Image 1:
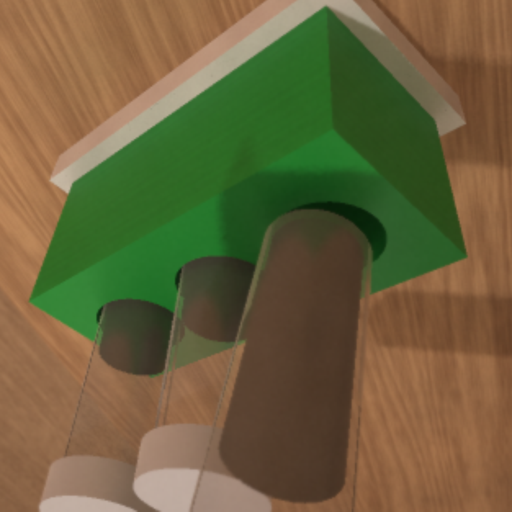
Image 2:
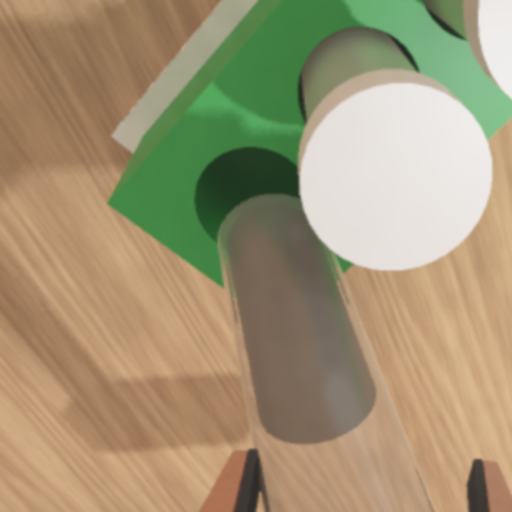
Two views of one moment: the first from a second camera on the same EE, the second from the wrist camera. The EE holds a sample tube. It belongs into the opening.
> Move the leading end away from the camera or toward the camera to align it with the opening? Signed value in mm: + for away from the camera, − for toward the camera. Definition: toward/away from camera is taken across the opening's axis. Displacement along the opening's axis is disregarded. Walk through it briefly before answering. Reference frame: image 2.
Image 2: leading end at (272, 239), opening at (255, 204)
Image 1: leading end at (317, 248), opening at (328, 239)
Let g be the gap along the axis, d the offset away from image 2's camera, and s the offset to the right in image 2
s ≈ 3.8 mm
In image 2 it looks 6.8 mm out along the axis: 0.39 g + 0.92 d - 0.03 s = 6.8
In image 1 it looks 1.8 mm out along the axis: 0.77 g - 0.61 d - 0.17 s = 1.8
Solving: g = 6.8 mm, d = 4.6 mm
=> -4.6

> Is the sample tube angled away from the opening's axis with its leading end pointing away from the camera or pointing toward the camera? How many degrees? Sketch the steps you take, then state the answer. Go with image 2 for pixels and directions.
Leading end at (272, 239)
50 mm back along its center line: (319, 408)
If it were straight, that would be at (270, 380)
The difference has a component of 31.4 px away from the camera
At about 4.94 px/mm, that's 31.4 / 4.94 = 6.4 mm
Its rear end leans asin(6.4 / 50) = 7° that way, so its leading end points toward the camera
=> Toward, 7°

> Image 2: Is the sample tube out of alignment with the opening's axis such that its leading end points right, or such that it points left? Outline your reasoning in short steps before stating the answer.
Leading end at (272, 239)
50 mm back along its center line: (319, 408)
If it were straight, that would be at (270, 380)
The difference has a component of 51.7 px right
At about 6.38 px/mm, that's 51.7 / 6.38 = 8.1 mm
Its rear end leans asin(8.1 / 50) = 9° that way, so its leading end points left
=> Left
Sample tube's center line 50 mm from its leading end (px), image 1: (279, 468)
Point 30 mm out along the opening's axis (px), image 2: (251, 269)
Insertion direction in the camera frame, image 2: [-0.15, -0.57, 0.81]
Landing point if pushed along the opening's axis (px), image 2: (272, 225)
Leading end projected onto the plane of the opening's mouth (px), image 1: (316, 223)

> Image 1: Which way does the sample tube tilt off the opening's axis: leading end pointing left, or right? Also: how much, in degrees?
Right, 7°

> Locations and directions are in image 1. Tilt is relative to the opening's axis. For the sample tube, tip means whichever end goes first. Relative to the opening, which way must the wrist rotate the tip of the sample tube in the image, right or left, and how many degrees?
Left, 7 degrees

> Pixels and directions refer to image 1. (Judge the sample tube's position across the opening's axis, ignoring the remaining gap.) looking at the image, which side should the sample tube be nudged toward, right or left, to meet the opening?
right

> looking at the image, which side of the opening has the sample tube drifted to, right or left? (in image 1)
left
